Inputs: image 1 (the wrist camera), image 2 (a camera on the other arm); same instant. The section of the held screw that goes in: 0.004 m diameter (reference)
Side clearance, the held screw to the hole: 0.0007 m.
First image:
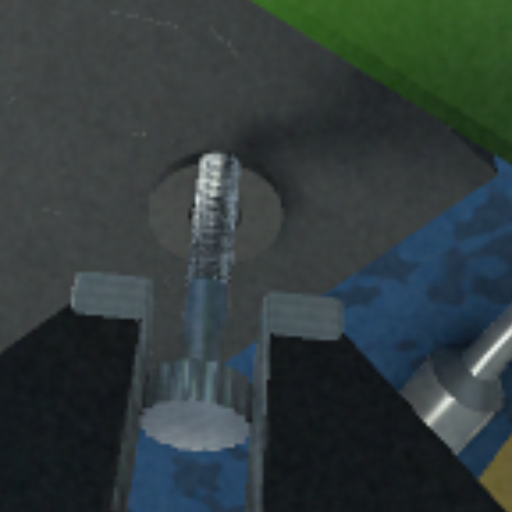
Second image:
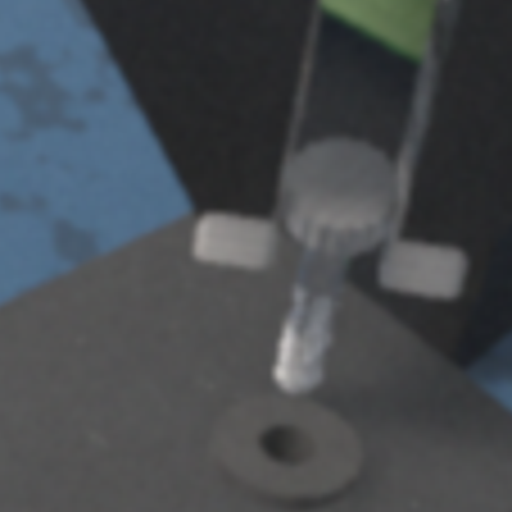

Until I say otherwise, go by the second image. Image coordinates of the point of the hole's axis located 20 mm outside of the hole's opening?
(335, 270)
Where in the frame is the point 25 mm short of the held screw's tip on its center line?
(338, 202)
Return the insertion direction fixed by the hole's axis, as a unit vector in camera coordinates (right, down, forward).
[-0.07, 0.63, 0.77]
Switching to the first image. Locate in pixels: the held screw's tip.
(220, 163)
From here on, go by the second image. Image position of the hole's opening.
(287, 444)
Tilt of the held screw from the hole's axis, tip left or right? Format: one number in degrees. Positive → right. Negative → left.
1.0
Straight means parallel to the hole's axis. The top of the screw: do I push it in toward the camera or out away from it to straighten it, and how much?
Out away from the camera, 14.8 degrees
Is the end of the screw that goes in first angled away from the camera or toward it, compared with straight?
away
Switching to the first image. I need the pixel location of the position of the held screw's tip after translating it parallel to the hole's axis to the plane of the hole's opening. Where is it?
(220, 153)
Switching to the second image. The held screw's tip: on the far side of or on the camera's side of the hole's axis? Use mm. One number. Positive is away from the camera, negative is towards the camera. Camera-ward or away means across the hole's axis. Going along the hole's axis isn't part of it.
7.9
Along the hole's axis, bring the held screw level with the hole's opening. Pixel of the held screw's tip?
(294, 388)
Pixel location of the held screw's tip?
(298, 375)
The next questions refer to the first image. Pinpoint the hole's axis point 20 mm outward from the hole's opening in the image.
(210, 362)
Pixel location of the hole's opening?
(215, 215)
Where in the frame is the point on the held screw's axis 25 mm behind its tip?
(197, 398)
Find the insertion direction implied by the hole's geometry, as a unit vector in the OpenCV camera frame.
[0.02, -0.63, 0.78]
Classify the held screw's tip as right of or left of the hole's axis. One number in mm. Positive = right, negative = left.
0.3
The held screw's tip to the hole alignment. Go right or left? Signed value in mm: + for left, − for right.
0.3
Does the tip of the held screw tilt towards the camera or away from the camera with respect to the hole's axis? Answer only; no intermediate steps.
towards
